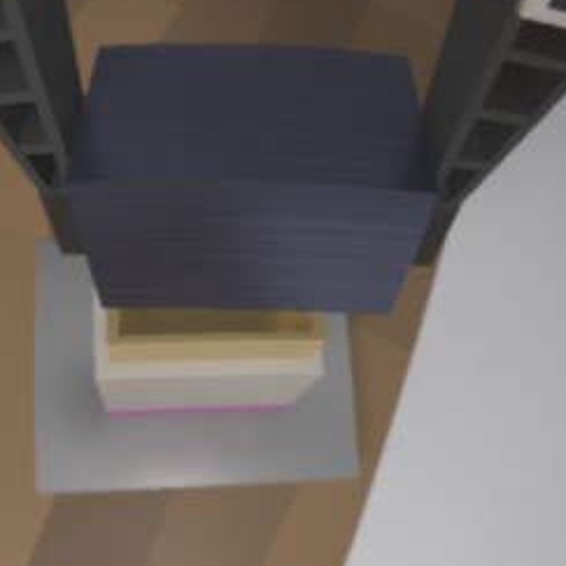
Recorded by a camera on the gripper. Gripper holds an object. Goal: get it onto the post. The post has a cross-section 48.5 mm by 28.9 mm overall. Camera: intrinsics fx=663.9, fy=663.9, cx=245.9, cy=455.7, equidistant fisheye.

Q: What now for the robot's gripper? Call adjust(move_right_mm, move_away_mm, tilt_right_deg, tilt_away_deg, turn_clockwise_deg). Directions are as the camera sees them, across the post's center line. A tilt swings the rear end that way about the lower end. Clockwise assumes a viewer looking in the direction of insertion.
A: adjust(-3.9, -2.6, 10, -11, -5)

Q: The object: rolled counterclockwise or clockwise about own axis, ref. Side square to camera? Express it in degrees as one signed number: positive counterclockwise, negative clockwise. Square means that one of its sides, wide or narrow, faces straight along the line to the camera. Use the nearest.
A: 1.4
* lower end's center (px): (247, 238)
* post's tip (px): (215, 278)
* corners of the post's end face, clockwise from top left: (105, 222), (315, 222), (327, 339), (105, 344)
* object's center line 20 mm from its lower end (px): (250, 168)
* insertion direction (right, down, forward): [-0.14, 0.11, 0.98]
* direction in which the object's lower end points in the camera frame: [-0.03, 0.33, 0.94]
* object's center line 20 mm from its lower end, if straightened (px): (264, 189)
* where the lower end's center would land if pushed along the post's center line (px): (235, 273)
